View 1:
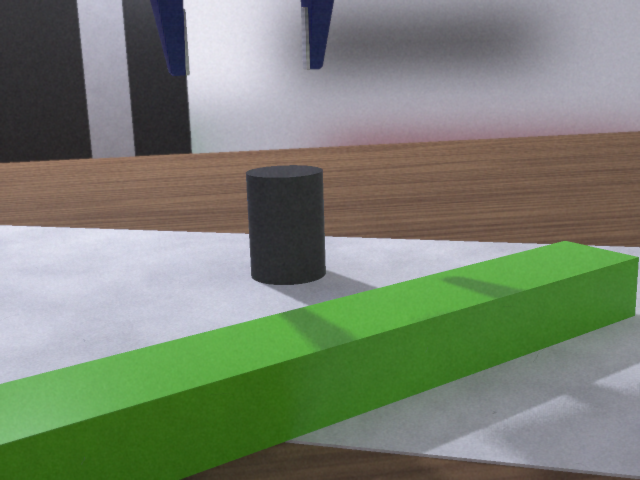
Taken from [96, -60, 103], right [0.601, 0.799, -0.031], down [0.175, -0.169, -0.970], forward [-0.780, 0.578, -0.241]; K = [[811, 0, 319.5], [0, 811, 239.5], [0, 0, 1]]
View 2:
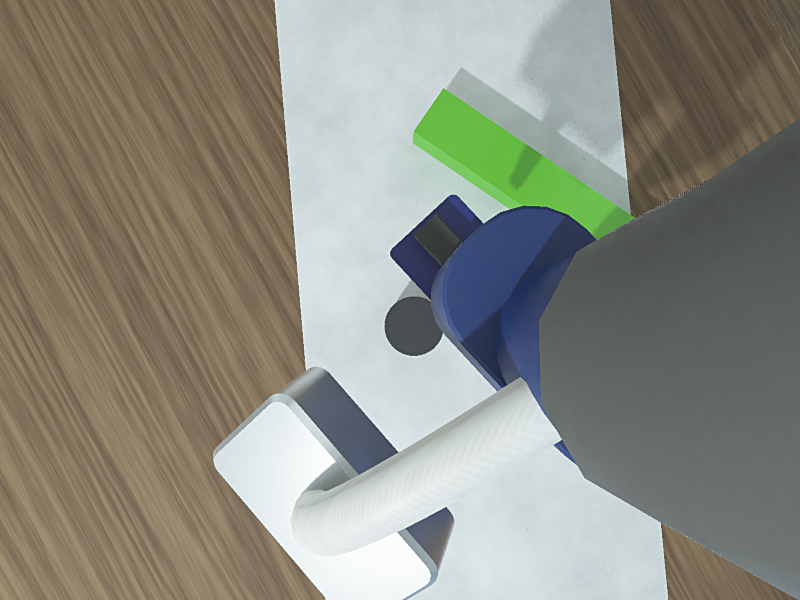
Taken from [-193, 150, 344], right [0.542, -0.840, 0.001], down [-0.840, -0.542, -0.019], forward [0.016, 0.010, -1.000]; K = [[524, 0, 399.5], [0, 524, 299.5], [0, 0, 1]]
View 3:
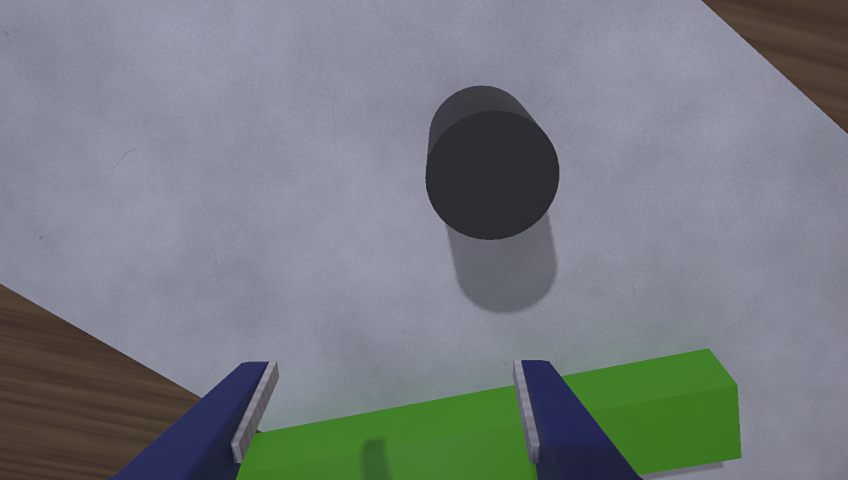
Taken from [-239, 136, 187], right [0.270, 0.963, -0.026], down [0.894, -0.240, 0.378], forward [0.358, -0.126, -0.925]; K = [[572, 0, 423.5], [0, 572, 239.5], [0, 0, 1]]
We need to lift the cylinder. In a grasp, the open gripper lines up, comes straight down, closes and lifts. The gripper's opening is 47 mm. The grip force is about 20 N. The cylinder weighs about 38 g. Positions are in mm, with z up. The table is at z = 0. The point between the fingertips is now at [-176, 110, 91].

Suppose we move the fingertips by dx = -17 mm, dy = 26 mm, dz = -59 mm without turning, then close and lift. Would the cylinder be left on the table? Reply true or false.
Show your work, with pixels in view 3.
Open fingertips: [398, 177] and [567, 175]
Their height above the table: 33 mm
Way in: clear.
The fingers overlap it by 14 mm from their tips.
Width at the pads: 33 mm
Once gripped, the pads press on it about 5° from head-on.
Weight: about 38 g
Center of mass: [485, 155], 4 mm horizontally from the middle of where it's gripped
The pads can hold that.
Answer: false

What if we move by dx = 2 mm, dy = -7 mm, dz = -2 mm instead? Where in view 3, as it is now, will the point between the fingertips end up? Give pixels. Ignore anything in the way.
[364, 377]

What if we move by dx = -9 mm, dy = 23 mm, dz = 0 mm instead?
[495, 302]

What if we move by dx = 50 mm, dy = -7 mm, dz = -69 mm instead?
[431, 372]

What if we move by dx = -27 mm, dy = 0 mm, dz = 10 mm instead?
[343, 271]
